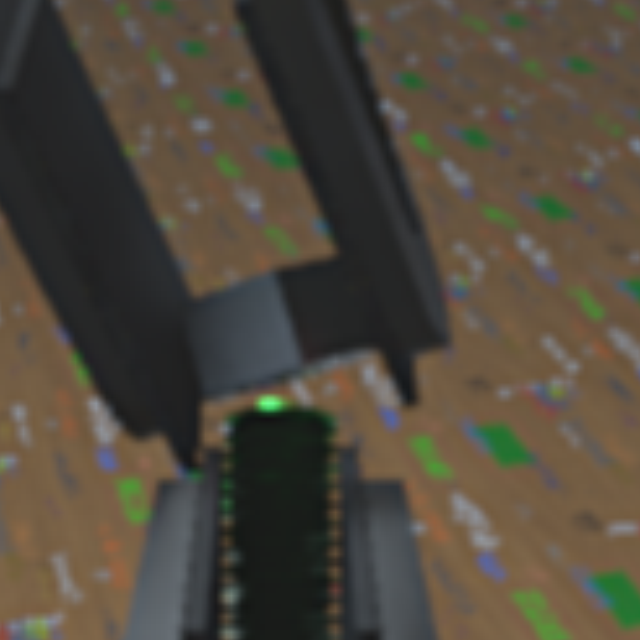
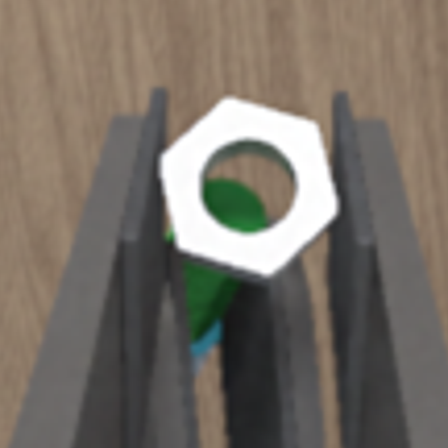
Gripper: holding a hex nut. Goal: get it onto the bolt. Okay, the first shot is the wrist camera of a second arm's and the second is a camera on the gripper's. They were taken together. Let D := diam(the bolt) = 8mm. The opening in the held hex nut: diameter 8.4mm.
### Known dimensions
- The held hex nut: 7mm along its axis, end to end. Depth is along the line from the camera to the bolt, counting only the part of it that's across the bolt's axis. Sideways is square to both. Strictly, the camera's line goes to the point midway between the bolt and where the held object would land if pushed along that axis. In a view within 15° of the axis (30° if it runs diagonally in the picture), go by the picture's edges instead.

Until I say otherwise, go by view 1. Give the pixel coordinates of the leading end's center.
(298, 377)

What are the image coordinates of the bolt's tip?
(280, 417)

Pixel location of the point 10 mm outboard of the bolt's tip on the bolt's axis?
(280, 277)

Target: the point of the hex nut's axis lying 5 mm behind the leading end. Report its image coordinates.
(277, 306)

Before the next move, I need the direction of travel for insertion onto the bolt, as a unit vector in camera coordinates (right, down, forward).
[0.00, 0.92, -0.38]

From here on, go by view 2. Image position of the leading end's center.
(247, 202)

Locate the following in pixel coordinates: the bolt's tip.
(226, 214)

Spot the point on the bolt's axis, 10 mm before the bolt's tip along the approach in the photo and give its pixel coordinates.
(253, 158)

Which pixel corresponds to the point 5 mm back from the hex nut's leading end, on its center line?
(248, 190)

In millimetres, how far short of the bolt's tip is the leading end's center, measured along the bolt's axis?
2.7 mm

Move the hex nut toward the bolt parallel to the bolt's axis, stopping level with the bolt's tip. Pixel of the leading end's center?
(240, 217)

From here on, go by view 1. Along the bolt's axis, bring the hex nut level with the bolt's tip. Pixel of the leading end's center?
(298, 415)

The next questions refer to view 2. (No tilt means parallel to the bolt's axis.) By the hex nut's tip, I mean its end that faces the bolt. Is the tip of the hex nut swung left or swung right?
It's swung right.

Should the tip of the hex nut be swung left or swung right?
It should be swung left.

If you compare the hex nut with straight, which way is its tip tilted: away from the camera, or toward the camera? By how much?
Away from the camera, 21 degrees

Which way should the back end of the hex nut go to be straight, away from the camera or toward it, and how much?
Away from the camera, 21 degrees.

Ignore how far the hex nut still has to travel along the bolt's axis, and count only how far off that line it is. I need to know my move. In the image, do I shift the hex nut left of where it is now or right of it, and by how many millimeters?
Left of it, 1.2 mm

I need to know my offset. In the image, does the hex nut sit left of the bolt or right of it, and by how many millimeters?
Right of it, 1.2 mm

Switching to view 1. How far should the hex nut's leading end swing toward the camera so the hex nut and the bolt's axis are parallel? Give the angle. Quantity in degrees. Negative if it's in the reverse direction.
13

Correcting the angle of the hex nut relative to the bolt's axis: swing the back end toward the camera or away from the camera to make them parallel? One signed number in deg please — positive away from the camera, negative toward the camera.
13
